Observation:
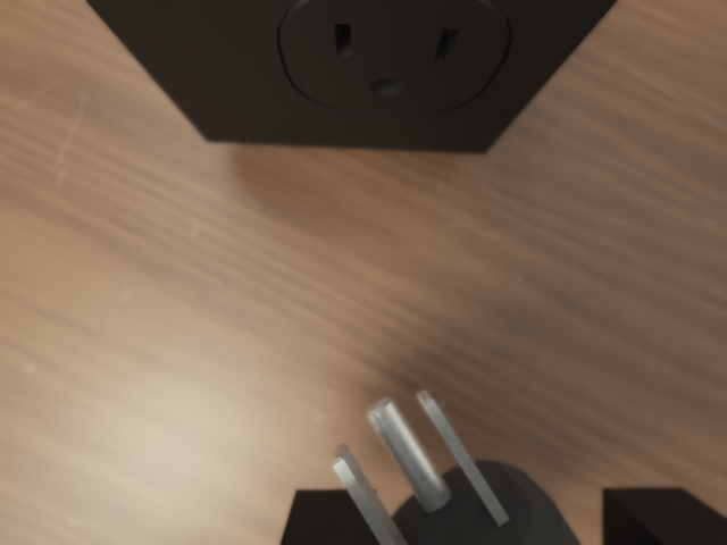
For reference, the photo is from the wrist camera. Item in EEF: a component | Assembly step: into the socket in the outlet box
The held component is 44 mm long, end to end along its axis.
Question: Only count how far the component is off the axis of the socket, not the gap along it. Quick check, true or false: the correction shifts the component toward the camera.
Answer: True
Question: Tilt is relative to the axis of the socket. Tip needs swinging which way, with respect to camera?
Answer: Away from the camera.
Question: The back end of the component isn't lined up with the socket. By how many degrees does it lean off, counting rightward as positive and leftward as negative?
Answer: +34°
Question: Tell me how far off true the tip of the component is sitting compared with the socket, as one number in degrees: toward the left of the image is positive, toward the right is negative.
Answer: 34°
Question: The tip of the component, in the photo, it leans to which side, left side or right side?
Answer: left
